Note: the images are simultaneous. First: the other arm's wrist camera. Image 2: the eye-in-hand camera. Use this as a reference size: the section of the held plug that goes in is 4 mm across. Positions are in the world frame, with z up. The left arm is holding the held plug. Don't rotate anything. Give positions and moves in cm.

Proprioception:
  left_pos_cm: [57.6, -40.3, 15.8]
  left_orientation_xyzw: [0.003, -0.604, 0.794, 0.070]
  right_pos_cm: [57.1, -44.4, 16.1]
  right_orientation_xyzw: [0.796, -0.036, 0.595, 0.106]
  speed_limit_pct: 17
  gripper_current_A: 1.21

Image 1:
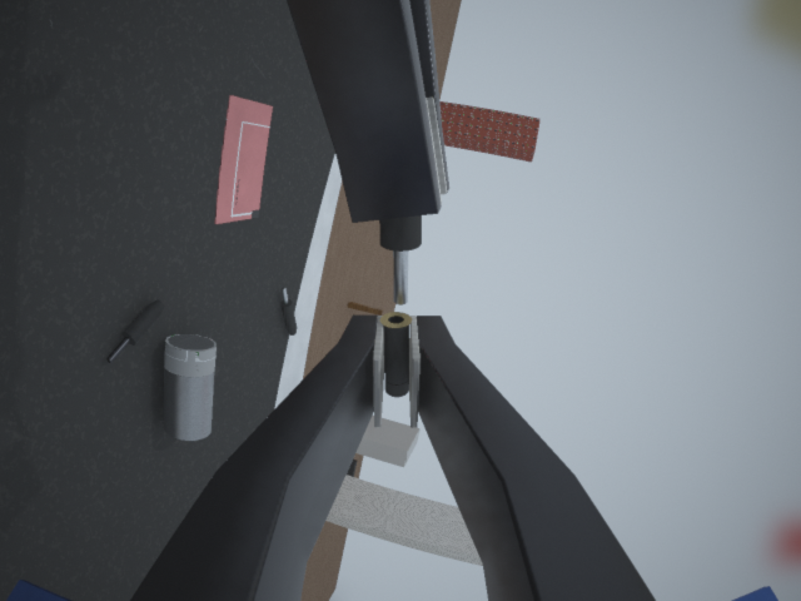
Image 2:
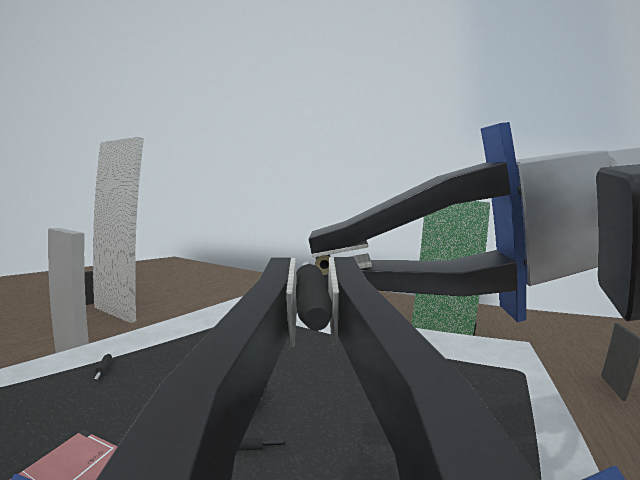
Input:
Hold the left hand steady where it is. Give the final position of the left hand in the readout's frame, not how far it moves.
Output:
[57.6, -40.3, 15.8]
